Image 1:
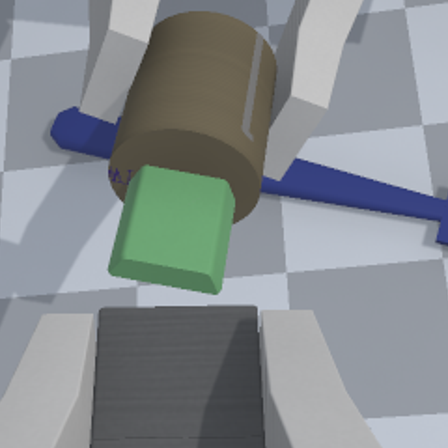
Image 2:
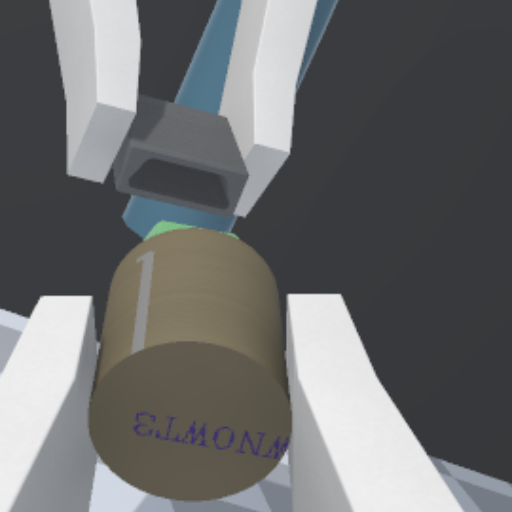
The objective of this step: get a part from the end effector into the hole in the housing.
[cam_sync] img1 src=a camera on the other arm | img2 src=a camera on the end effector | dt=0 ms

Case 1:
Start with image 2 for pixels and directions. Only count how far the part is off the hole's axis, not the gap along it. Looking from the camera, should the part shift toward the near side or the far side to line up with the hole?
Near side
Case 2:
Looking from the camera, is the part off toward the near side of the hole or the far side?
Far side
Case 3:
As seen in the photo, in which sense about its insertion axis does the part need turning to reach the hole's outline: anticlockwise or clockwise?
clockwise
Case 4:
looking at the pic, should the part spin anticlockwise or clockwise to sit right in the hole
clockwise
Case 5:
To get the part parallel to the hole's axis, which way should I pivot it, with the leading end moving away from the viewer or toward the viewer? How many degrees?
toward, 4.5°
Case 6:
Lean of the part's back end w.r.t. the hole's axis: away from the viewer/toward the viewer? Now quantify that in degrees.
toward, 4.5°
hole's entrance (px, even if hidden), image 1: x=178, y=323
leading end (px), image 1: x=164, y=276
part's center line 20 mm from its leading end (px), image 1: x=184, y=177
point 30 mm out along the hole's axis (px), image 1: x=179, y=164
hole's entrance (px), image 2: x=183, y=182
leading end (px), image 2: x=195, y=241
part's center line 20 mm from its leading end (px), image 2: x=193, y=306
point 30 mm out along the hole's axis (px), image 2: x=207, y=278
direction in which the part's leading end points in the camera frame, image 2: [0.04, -0.47, 0.88]
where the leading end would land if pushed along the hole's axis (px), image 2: x=187, y=207
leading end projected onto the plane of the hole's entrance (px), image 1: x=163, y=340
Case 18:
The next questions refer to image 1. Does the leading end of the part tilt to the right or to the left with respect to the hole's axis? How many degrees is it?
left, 8.8°
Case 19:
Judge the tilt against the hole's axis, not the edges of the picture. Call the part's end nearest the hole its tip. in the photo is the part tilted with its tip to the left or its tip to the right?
left
